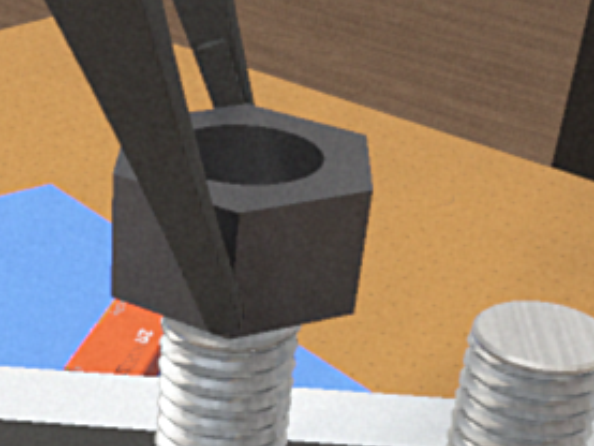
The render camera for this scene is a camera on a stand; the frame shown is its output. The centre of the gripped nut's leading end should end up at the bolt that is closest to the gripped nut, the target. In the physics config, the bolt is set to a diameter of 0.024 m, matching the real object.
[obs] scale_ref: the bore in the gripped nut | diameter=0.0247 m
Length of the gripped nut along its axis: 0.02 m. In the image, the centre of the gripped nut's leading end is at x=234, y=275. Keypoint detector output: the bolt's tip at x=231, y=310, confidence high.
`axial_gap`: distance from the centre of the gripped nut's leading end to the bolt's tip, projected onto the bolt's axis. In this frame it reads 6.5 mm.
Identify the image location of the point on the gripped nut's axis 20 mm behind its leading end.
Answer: x=244, y=156
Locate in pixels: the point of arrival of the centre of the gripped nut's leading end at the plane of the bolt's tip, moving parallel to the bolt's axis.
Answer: x=231, y=310
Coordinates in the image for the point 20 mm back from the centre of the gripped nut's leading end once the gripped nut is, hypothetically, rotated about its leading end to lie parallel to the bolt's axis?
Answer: x=243, y=155
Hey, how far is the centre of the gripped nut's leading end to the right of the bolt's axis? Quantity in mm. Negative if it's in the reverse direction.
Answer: 0.0
